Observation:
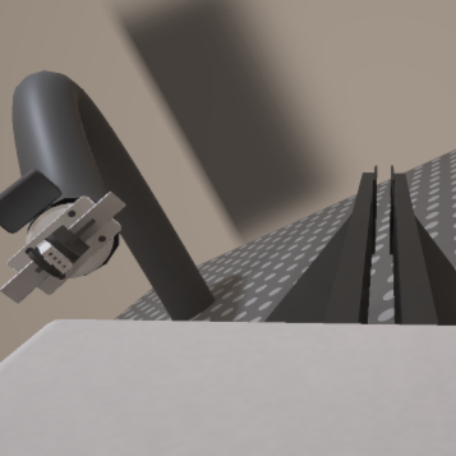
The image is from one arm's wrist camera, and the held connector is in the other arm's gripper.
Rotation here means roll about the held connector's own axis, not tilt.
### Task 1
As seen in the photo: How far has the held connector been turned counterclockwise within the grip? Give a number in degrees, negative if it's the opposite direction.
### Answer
-5
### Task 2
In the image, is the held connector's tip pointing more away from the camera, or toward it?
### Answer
Toward
